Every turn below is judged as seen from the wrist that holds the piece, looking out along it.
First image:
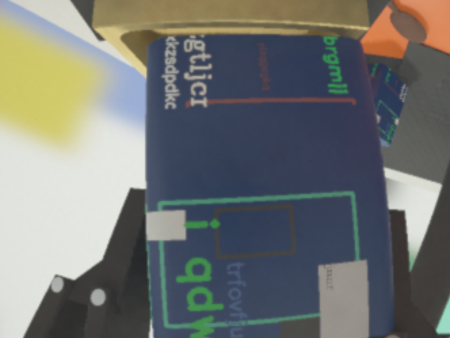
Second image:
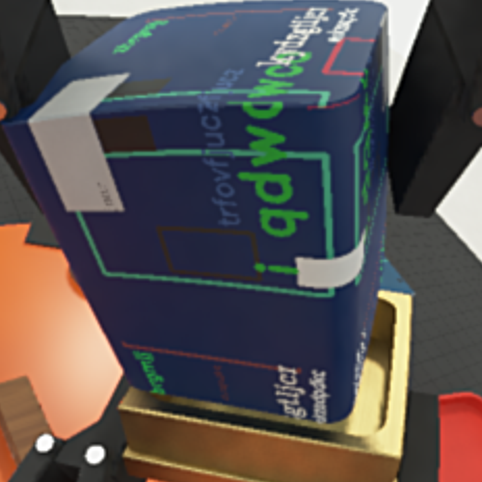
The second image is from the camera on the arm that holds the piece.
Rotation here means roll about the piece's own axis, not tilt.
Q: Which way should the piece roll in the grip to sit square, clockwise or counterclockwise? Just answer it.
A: Counterclockwise
